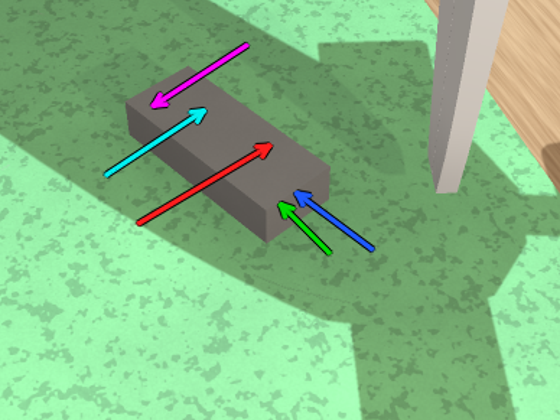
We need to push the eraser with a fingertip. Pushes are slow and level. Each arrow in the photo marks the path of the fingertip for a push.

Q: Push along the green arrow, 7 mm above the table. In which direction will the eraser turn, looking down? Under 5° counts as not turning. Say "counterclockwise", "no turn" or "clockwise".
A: no turn
